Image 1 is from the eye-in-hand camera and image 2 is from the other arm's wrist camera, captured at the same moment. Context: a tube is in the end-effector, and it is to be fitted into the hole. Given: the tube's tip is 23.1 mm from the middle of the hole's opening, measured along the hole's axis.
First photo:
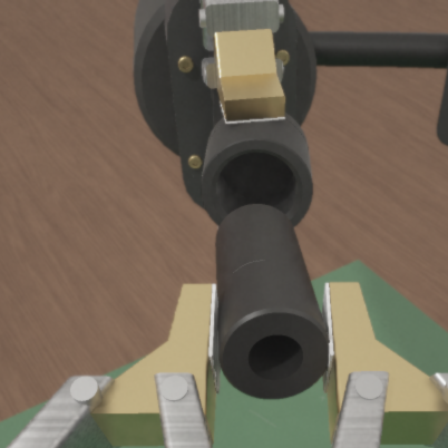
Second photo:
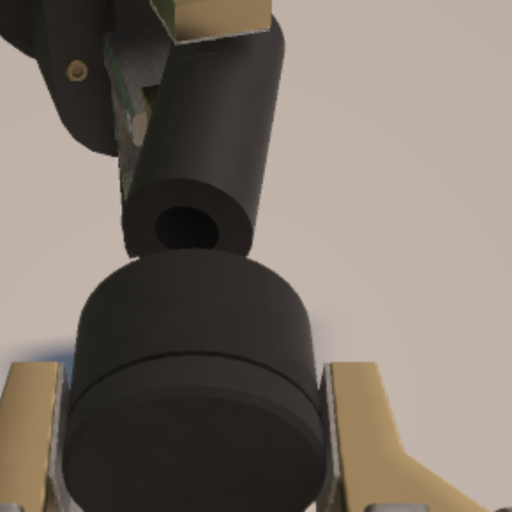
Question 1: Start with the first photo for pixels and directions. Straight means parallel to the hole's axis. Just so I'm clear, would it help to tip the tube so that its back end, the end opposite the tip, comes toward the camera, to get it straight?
No
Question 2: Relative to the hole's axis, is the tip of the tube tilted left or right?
Left
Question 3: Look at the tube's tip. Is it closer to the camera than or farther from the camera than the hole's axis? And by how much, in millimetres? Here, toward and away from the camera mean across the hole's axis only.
Farther, 1.1 mm
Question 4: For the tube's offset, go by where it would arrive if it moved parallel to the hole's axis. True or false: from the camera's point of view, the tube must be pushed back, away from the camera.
False
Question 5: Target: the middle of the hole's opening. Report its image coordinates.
(256, 193)
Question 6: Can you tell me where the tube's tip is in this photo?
(255, 242)
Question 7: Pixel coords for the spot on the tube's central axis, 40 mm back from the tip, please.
(270, 329)
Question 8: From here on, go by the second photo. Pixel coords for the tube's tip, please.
(186, 231)
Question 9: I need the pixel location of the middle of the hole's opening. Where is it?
(194, 338)
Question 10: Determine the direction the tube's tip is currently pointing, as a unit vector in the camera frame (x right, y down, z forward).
[-0.15, 0.80, -0.58]
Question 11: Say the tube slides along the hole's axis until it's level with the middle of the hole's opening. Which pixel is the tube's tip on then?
(185, 338)
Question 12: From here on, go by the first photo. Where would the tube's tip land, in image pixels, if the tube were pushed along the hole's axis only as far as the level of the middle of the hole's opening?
(257, 196)
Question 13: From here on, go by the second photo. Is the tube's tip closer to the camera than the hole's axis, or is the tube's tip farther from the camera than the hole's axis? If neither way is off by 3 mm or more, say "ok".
ok
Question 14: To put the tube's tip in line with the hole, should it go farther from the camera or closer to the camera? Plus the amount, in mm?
0.0 mm
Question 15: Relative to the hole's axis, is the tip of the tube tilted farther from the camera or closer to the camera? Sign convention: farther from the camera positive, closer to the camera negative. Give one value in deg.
+5.2
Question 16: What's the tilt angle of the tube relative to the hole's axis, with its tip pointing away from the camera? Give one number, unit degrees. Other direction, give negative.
+5.2
